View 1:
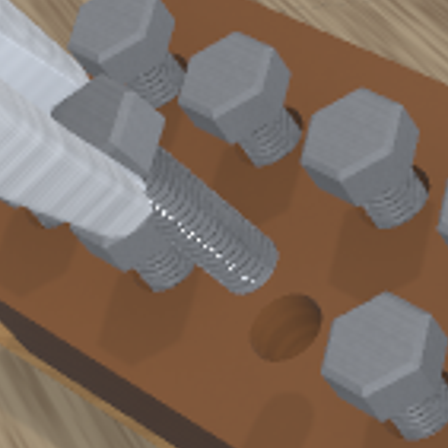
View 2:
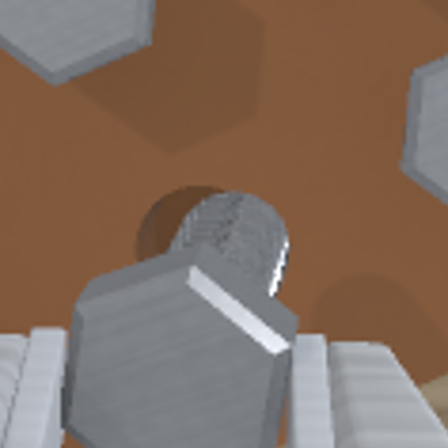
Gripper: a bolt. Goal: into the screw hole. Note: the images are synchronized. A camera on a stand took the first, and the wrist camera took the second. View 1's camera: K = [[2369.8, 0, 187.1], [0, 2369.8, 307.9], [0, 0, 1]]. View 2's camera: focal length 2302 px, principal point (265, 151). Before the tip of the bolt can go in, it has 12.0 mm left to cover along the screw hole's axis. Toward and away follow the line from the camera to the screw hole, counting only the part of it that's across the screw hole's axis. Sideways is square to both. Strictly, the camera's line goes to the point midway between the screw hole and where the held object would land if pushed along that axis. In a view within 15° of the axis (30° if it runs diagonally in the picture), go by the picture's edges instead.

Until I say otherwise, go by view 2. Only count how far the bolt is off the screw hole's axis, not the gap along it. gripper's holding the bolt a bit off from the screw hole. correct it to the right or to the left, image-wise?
to the left

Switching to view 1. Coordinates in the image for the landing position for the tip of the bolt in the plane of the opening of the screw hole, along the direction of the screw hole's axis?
(307, 337)

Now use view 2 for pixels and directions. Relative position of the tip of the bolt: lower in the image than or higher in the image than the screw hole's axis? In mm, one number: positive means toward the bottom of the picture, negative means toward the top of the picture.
-1

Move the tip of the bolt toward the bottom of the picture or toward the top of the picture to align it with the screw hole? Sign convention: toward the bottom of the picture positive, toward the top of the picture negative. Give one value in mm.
1

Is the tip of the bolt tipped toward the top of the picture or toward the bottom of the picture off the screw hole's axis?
up

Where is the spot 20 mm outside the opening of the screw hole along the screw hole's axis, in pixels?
(174, 285)

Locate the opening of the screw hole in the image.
(199, 250)

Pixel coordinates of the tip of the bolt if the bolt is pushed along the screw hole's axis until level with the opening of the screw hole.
(245, 226)

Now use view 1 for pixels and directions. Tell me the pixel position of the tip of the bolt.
(252, 267)

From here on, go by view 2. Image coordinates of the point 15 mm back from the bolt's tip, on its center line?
(198, 326)

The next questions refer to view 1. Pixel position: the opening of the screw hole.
(285, 327)

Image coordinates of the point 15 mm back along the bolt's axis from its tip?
(149, 181)

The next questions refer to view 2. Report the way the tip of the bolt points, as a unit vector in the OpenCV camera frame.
[0.10, -0.21, 0.97]

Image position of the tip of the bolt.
(235, 244)

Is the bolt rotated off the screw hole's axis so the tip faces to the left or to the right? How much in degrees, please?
4° right
